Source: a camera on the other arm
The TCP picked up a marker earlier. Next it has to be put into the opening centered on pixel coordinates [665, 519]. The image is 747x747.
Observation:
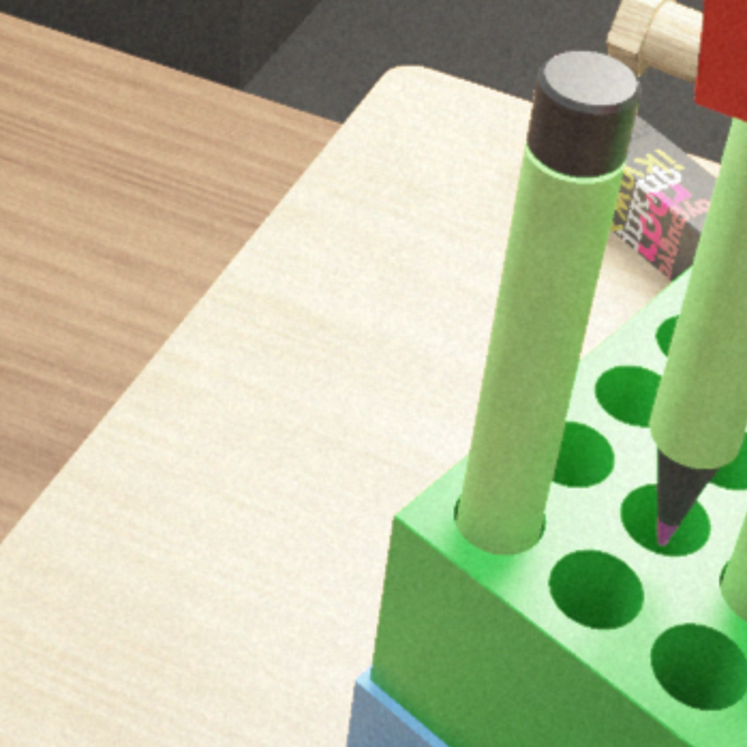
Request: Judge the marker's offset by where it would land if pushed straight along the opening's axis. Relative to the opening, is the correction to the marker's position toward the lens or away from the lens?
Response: Away from the lens
